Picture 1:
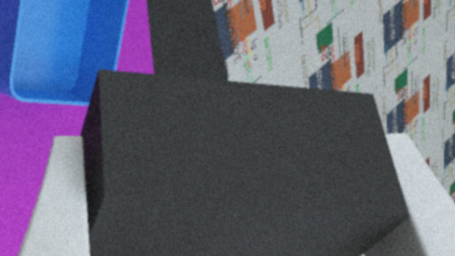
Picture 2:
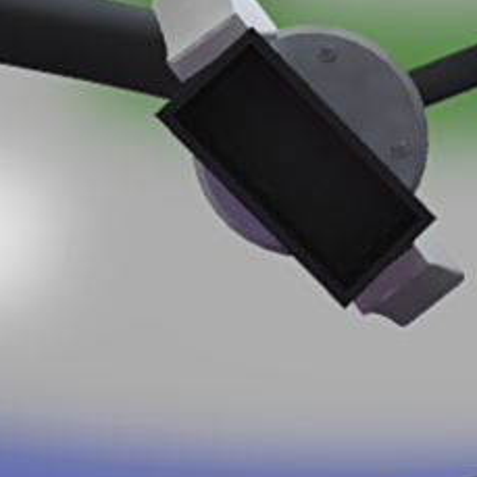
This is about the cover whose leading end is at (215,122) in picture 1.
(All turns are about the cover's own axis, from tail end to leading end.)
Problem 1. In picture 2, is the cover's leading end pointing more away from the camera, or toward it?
toward
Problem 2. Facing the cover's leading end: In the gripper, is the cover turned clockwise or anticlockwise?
anticlockwise
